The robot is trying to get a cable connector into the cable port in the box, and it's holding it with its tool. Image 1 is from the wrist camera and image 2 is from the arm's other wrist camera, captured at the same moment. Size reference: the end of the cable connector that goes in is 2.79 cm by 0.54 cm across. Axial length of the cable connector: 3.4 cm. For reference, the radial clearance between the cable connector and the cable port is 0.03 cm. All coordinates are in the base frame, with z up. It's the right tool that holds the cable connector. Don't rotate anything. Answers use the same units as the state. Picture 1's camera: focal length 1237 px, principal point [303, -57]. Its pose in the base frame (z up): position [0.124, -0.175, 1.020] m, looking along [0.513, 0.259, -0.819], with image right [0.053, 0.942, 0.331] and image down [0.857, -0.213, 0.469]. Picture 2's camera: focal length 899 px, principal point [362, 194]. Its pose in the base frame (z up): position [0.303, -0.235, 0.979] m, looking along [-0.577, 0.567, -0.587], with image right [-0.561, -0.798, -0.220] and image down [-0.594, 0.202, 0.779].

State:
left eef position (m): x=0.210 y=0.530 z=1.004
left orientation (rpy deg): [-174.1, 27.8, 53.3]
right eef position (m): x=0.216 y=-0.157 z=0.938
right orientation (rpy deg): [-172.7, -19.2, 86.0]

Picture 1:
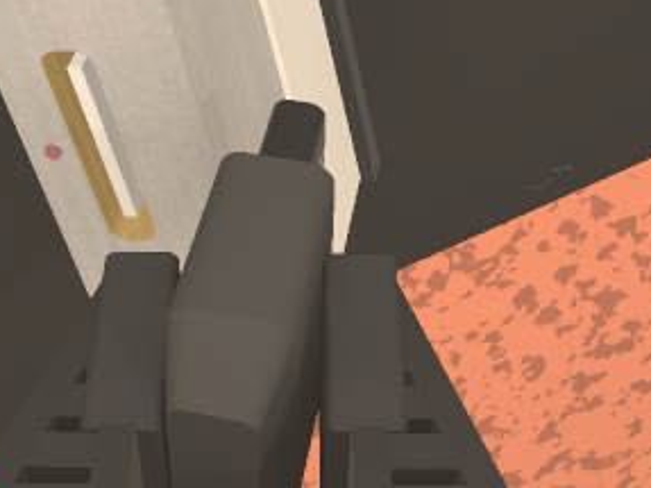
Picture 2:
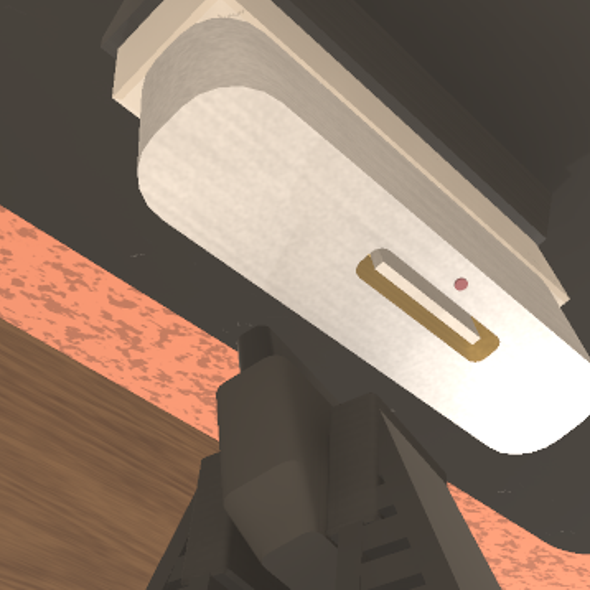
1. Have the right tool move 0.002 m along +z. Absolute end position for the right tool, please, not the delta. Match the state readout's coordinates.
x=0.216 y=-0.157 z=0.940
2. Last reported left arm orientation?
[-174.1, 27.8, 53.3]
